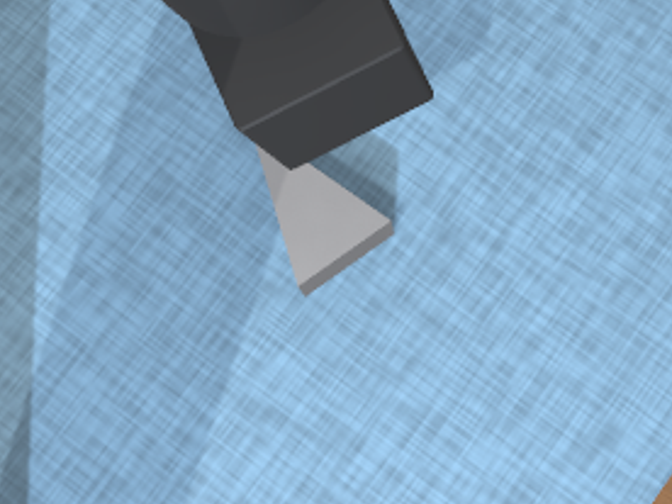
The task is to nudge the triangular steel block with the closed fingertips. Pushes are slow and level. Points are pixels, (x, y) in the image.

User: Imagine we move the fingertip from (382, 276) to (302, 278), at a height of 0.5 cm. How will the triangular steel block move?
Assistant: It slides, and turns clockwise by about 25° (seen from above).
